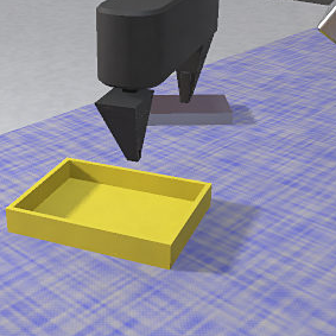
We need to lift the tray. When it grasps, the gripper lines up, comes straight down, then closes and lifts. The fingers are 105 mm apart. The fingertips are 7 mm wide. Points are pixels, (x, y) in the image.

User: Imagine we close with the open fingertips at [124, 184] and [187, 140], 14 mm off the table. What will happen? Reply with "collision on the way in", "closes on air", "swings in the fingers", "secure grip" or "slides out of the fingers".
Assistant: secure grip
